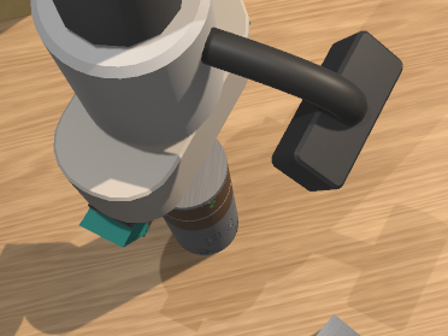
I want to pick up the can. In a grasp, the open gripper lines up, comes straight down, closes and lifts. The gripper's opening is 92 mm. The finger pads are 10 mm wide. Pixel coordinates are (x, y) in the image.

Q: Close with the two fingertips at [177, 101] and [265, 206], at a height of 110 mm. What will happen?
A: A finger catches its edge, and pushes it aside.
